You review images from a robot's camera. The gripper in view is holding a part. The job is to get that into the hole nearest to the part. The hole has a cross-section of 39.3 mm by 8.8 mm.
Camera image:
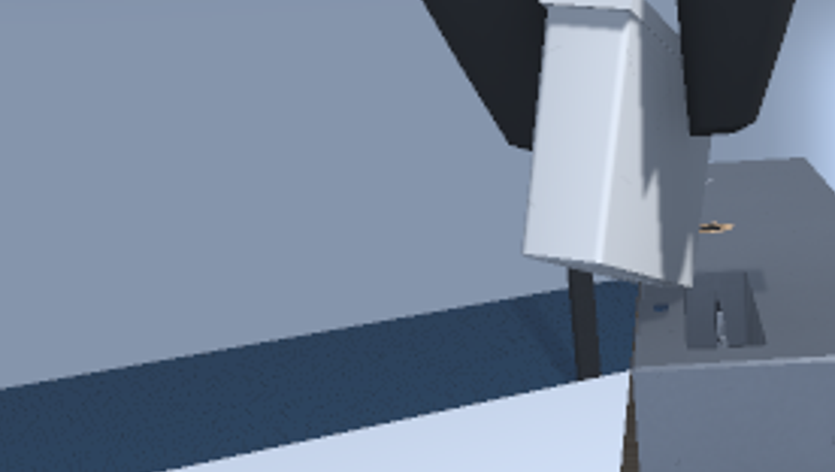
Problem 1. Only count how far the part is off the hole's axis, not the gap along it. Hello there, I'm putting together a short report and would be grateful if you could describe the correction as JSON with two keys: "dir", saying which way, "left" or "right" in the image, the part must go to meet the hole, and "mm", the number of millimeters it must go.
{"dir": "right", "mm": 11.8}
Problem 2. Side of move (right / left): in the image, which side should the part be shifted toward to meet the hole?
Right
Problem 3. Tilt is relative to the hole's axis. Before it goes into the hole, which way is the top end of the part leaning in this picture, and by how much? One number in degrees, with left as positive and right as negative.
-11°
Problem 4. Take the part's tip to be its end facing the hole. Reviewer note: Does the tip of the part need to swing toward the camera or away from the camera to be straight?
The tip needs to swing 14° away from the camera.
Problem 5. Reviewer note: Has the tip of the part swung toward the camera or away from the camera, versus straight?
The tip has swung 14° toward the camera.
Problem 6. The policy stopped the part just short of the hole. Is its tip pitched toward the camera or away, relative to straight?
Its tip is pitched toward the camera.
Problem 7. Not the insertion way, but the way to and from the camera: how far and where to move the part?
9.8 mm farther from the camera
